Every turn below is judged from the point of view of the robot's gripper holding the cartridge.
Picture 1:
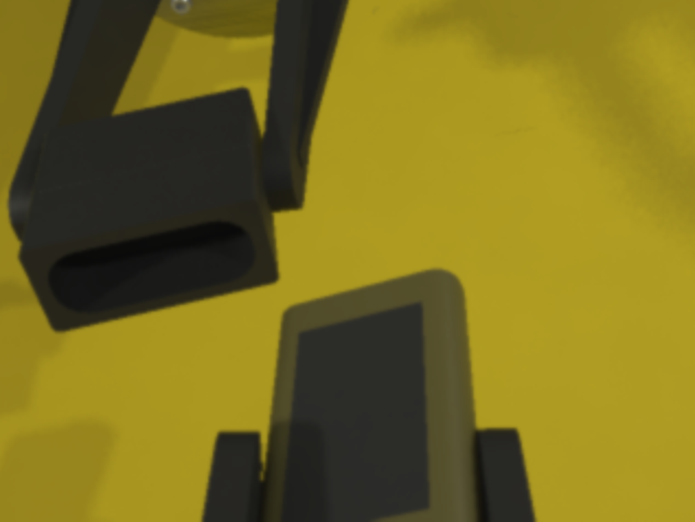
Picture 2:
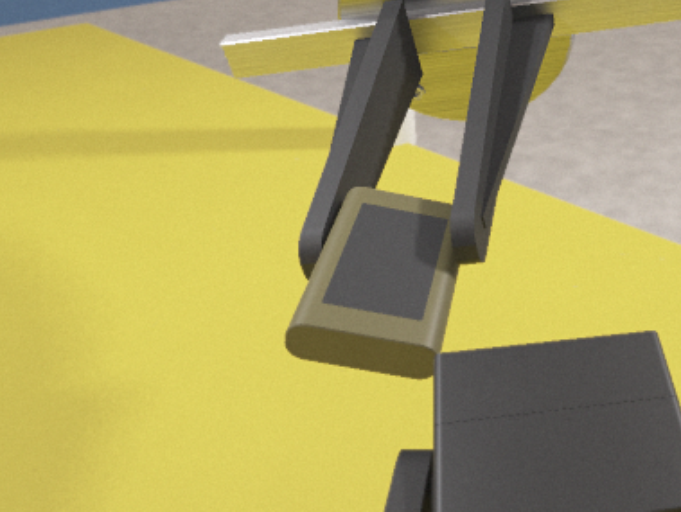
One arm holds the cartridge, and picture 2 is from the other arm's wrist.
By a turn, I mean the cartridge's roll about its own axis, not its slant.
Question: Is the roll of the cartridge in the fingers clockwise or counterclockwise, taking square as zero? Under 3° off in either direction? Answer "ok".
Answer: counterclockwise
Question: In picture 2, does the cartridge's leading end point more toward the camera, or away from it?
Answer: toward
